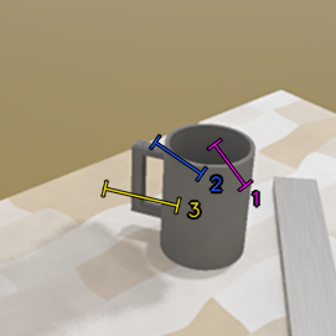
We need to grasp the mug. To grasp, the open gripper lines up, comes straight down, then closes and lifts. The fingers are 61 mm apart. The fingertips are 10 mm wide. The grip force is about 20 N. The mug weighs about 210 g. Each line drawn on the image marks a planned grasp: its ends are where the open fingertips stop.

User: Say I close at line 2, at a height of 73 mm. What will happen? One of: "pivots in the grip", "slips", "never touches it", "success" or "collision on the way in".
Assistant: success
